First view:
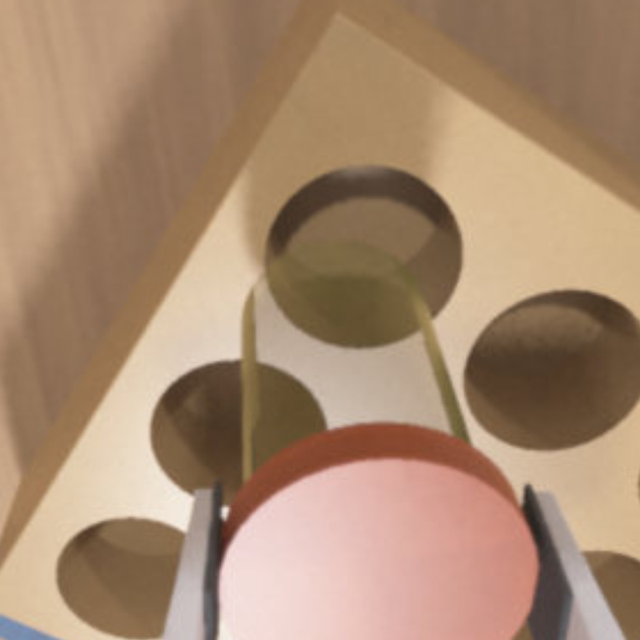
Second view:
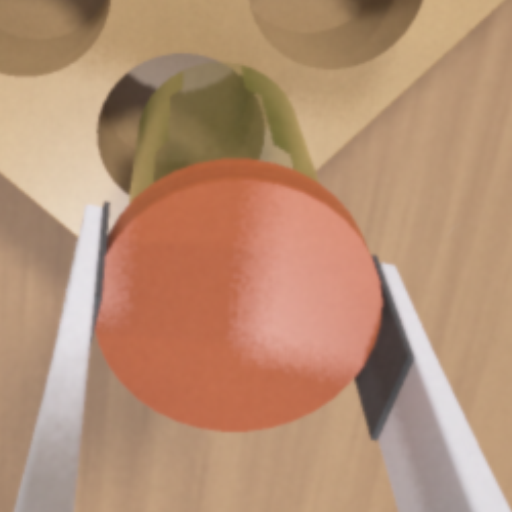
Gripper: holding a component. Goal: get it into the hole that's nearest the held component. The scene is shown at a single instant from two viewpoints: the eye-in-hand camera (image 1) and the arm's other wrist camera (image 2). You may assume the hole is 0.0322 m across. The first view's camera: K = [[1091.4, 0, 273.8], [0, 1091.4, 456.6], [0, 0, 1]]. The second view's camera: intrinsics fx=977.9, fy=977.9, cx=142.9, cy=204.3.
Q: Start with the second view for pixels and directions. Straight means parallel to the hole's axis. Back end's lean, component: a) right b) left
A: b

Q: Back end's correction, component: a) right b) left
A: a

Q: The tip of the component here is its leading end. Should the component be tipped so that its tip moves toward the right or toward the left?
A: Its tip should move toward the left.

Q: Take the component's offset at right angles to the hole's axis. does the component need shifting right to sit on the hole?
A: no

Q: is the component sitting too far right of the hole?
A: yes

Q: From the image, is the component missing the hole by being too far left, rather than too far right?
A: No

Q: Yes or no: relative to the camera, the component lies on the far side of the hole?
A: No

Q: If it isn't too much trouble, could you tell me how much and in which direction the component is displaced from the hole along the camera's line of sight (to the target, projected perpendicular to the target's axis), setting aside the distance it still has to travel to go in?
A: 2.5 mm toward the camera

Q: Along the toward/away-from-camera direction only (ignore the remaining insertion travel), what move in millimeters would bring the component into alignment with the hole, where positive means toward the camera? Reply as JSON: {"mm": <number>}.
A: {"mm": -2.5}
